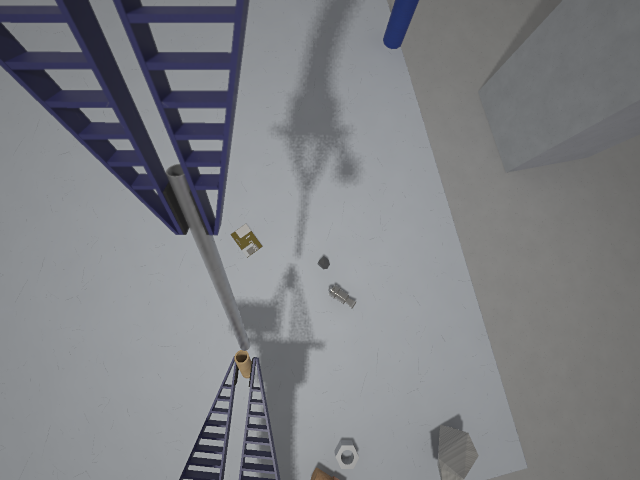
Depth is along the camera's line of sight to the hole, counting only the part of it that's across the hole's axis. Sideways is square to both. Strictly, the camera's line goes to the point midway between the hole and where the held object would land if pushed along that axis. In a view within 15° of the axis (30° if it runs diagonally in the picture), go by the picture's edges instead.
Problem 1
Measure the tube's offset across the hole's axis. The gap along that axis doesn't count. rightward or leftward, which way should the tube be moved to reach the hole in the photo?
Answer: leftward
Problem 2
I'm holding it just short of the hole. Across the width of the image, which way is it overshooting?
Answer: To the right.
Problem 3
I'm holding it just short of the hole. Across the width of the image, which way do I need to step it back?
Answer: To the left.
